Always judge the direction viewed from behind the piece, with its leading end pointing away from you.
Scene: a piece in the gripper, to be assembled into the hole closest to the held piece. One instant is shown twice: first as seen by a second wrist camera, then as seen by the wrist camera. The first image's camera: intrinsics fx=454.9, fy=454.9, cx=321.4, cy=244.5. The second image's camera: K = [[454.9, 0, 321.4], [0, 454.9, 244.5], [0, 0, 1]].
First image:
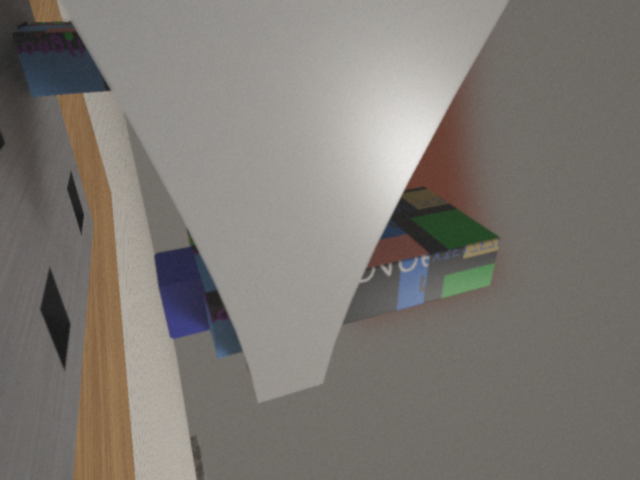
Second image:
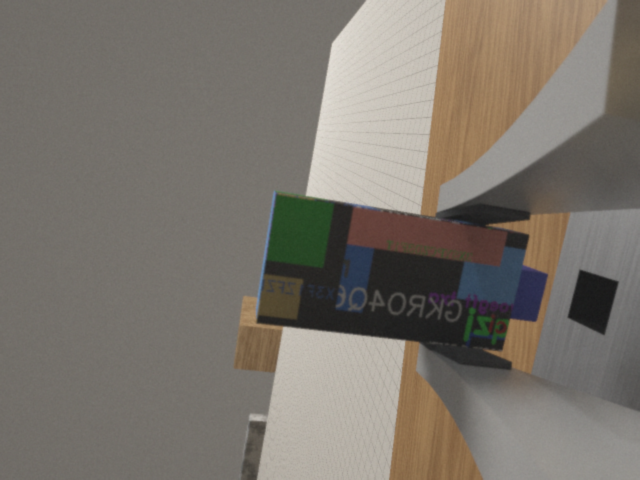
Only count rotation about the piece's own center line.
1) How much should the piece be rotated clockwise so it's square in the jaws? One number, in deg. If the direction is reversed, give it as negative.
-10.3
